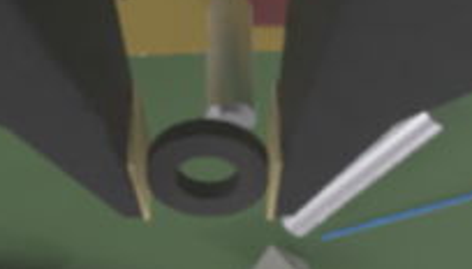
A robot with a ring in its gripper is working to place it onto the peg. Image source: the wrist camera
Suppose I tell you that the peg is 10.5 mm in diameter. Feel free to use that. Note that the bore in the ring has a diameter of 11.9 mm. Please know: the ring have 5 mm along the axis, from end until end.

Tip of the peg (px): (230, 124)
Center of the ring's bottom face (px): (208, 160)
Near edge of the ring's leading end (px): (207, 117)
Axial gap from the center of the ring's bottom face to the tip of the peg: 16.5 mm
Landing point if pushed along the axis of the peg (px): (209, 99)
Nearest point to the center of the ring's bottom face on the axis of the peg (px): (230, 186)
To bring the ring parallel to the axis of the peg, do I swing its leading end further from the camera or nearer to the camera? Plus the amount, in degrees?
Nearer, 1 degree
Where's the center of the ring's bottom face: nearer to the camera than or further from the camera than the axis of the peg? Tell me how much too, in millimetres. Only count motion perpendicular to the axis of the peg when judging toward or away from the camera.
Nearer, 7.4 mm
